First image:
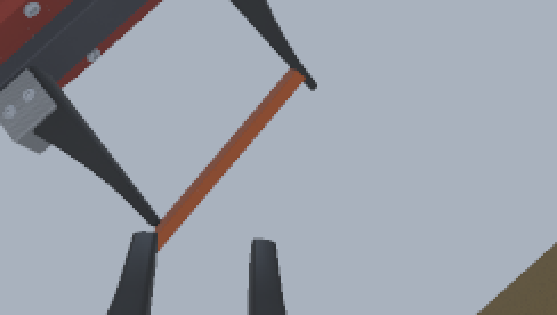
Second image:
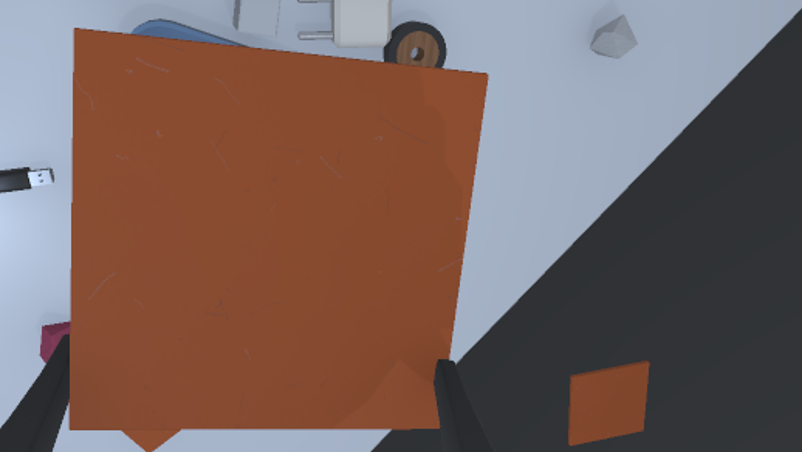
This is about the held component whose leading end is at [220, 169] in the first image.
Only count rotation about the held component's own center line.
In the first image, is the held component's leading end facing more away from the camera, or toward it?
Toward
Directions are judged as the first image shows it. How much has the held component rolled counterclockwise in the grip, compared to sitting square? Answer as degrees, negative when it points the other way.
8
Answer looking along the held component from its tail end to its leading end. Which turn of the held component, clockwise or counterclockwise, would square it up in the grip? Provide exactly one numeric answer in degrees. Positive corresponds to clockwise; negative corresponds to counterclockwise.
-8
